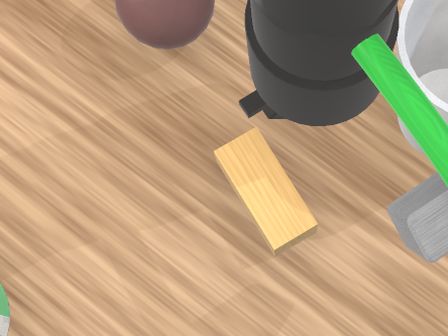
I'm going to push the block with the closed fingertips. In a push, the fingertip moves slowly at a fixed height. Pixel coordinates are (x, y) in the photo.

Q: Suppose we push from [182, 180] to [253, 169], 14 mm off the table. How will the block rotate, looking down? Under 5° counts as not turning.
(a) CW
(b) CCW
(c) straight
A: a
